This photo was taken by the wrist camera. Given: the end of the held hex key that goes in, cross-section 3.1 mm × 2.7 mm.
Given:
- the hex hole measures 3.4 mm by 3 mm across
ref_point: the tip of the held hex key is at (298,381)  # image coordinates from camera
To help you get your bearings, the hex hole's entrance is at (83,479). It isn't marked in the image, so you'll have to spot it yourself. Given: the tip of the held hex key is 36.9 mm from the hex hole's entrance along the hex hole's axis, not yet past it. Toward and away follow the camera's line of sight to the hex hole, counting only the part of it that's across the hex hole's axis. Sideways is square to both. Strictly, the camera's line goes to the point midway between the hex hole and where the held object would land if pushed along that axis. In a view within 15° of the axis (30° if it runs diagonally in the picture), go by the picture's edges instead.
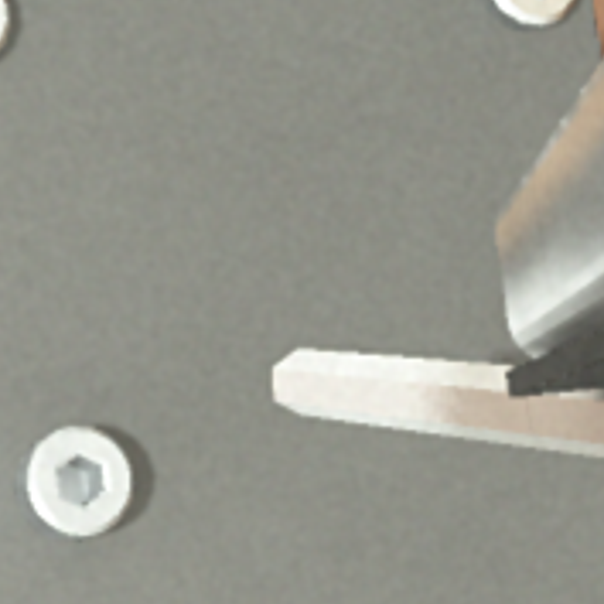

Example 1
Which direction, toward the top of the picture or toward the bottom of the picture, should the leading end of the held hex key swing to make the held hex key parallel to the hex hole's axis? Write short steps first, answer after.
Leading end at (298,381)
20 mm back along its center line: (508,405)
If it were straight, that would be at (489,292)
The difference has a component of 110.0 px toward the bottom of the picture
At about 25.09 px/mm, that's 110.0 / 25.09 = 4.4 mm
Its tail end leans asin(4.4 / 20) = 13° that way, so its leading end points toward the top of the picture
Answer: Down
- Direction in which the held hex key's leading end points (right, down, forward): [-0.24, -0.14, 0.96]
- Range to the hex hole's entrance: 14.9 cm
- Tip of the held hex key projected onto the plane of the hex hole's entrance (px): (77,484)
